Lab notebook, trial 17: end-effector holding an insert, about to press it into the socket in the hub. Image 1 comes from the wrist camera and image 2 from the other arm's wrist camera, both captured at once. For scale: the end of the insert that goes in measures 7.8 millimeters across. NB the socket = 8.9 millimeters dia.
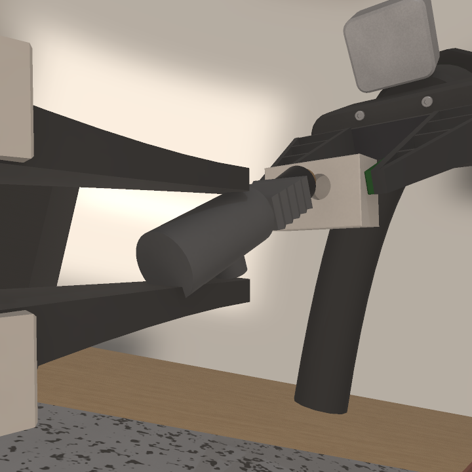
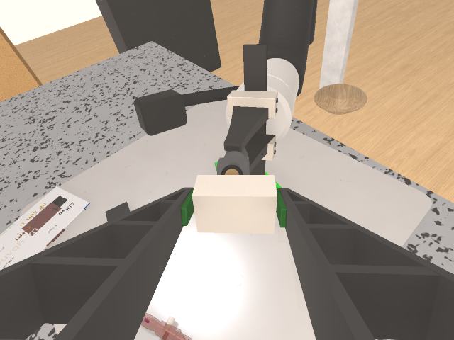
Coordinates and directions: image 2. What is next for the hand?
Tilt the insert's tail end 2 degrees to the left and 21 degrees toward the viewer, pivoting on its tip. Shift the insert 1 mm to the left and 2 mm away from the viewer. Then slide it straight in.
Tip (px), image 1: (305, 179)
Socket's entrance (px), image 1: (318, 186)
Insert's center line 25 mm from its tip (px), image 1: (267, 203)
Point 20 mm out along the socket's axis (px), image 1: (288, 181)
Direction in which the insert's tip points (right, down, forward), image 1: [0.56, -0.38, 0.74]
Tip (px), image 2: (231, 178)
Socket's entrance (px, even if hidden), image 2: (228, 189)
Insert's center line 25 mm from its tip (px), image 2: (233, 167)
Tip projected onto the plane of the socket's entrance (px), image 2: (230, 186)
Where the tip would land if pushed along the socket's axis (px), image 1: (315, 181)

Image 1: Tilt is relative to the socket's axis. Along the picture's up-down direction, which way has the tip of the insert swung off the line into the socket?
Upward

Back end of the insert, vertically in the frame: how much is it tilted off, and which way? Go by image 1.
21°, down
